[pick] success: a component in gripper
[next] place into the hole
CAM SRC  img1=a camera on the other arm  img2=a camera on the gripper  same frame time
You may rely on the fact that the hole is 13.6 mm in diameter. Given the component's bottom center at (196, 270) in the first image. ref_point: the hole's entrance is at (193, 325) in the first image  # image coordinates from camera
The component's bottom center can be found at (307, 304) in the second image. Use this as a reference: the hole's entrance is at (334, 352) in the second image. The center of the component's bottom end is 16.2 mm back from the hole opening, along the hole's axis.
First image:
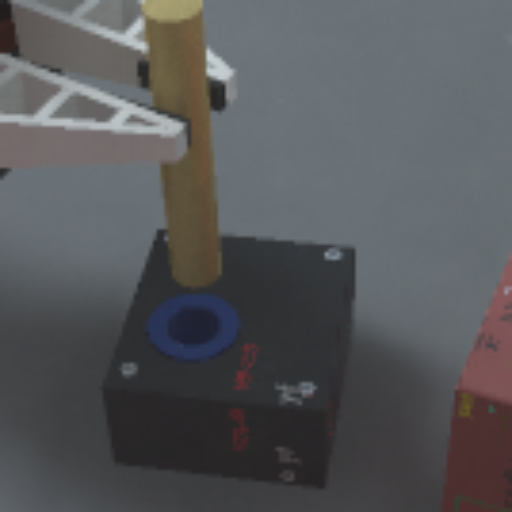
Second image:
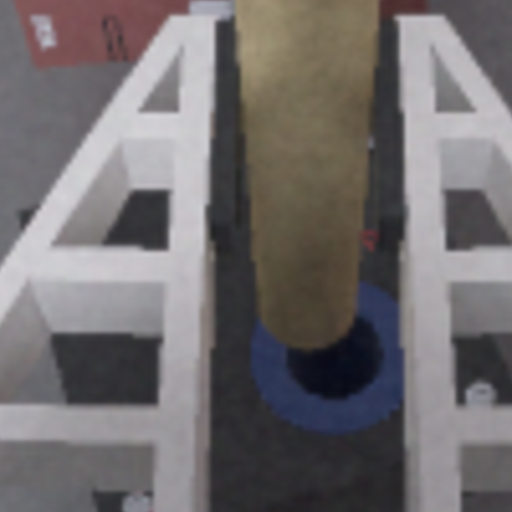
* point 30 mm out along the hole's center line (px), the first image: (185, 236)
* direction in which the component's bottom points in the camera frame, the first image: [0.01, 0.72, 0.69]
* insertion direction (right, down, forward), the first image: [0.01, 0.73, 0.68]
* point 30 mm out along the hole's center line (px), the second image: (335, 257)
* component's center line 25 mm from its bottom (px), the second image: (307, 211)
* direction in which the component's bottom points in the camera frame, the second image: [0.00, 0.54, 0.84]
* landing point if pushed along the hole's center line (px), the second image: (308, 352)
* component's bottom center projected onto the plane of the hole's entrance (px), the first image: (200, 316)
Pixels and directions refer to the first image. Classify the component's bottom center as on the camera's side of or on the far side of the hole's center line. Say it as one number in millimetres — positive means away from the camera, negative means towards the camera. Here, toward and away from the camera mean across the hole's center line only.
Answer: 2.9
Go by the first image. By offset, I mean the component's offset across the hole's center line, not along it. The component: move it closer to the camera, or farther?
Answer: Closer
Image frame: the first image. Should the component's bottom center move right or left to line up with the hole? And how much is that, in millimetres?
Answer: left, 2.0 mm
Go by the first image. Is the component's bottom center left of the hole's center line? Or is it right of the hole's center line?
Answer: right
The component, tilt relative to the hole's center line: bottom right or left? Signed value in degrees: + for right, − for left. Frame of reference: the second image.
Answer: -0.7
